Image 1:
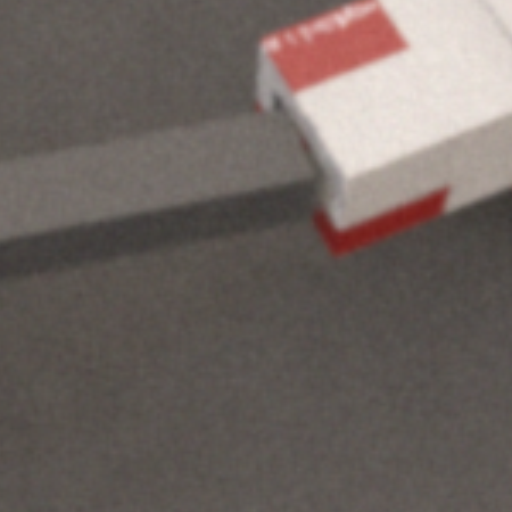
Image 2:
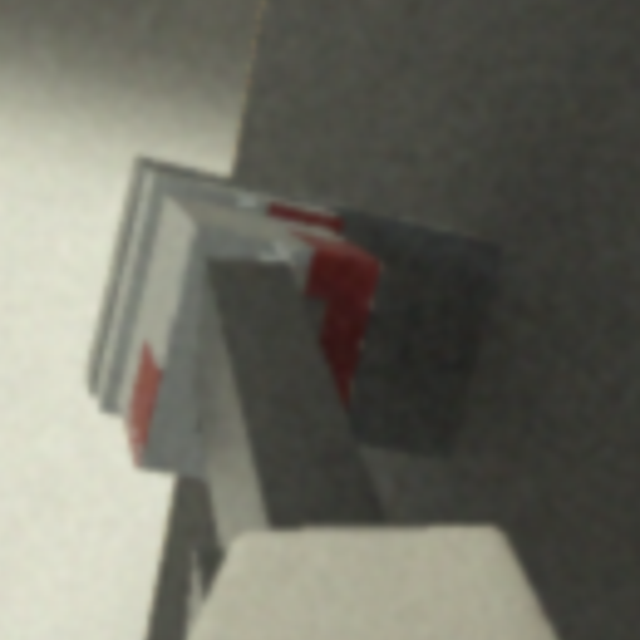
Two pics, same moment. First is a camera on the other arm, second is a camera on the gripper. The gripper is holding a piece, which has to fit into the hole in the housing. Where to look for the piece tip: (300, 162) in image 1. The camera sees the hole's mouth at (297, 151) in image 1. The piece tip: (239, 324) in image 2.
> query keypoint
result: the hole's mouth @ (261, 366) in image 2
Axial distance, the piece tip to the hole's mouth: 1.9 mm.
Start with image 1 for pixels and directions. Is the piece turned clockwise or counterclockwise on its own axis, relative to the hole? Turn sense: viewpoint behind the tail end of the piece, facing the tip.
Counterclockwise
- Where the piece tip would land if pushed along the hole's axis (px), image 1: (312, 158)
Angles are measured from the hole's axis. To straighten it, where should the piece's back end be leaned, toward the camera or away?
It should be leaned toward the camera.
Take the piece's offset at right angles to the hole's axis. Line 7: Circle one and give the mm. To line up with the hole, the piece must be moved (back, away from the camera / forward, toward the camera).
Back, away from the camera, 5 mm
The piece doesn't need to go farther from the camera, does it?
Yes, it does.
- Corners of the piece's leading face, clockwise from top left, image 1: (288, 106), (313, 177), (313, 219), (288, 148)
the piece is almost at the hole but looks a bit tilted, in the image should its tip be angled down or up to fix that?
its tip should be angled up.
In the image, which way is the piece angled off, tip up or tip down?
Tip down
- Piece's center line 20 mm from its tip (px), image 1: (170, 188)
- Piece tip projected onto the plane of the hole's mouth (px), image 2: (237, 321)
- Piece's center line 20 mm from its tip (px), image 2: (262, 407)
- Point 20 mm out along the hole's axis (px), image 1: (179, 198)
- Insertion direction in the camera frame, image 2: [-0.24, -0.12, 0.96]
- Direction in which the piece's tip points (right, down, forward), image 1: [0.98, -0.20, 0.03]
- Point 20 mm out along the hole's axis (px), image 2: (293, 408)
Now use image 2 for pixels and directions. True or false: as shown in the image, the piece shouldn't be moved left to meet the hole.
True
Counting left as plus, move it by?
-3 mm
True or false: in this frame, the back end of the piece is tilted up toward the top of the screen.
False
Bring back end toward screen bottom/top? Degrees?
Toward screen top, 13°
